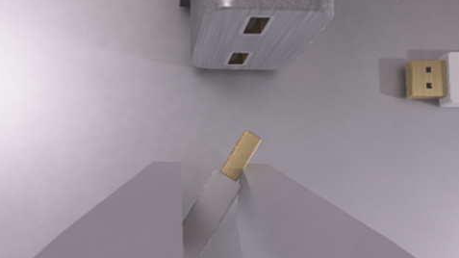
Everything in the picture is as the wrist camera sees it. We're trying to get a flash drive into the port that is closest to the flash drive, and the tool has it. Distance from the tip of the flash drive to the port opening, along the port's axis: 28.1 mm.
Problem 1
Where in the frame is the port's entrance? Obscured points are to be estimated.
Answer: [256, 25]
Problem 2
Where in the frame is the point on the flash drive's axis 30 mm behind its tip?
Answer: [189, 240]
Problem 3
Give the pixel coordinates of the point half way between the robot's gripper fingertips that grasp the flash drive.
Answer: [209, 191]
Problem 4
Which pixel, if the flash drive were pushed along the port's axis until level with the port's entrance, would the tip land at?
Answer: [250, 24]
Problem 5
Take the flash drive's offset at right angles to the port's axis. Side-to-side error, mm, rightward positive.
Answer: -1.3 mm
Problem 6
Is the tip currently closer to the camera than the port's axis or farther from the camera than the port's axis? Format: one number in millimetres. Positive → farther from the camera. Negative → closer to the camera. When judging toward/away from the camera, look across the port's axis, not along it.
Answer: -1.0
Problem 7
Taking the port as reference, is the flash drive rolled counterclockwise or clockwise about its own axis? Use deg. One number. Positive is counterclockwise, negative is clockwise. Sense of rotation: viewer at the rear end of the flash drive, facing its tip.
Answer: 4
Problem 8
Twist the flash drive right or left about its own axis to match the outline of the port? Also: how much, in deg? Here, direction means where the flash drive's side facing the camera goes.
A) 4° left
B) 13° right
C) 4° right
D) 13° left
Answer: C
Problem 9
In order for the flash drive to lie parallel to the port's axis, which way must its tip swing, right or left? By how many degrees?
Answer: Left, 31°
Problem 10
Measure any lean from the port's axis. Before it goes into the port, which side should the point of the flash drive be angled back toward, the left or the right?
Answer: It should be angled back toward the left.
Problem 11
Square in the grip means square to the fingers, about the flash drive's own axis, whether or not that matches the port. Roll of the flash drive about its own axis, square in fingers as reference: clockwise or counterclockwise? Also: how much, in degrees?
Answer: Counterclockwise, 3°
